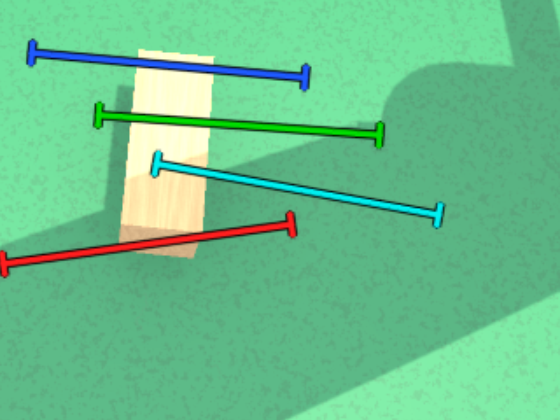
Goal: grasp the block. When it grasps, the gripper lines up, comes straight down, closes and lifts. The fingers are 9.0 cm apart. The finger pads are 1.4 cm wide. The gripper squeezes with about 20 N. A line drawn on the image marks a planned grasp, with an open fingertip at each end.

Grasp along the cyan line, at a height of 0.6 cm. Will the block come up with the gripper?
No.
